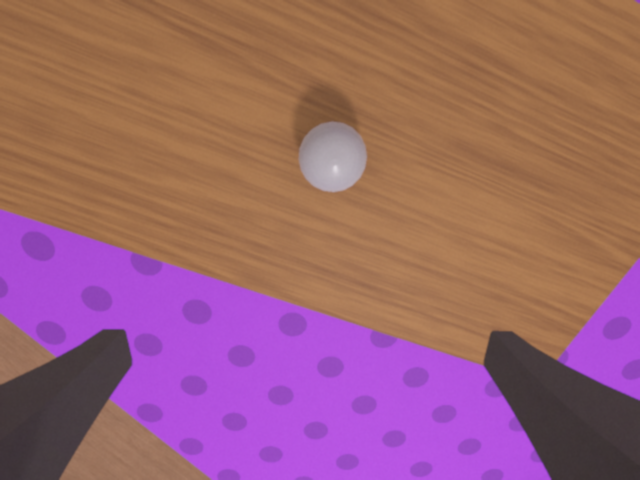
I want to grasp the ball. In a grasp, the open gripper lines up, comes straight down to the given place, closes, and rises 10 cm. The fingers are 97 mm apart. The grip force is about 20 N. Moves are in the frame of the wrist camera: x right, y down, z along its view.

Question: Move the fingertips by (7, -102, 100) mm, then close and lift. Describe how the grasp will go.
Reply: A finger catches its edge, and pushes it aside.
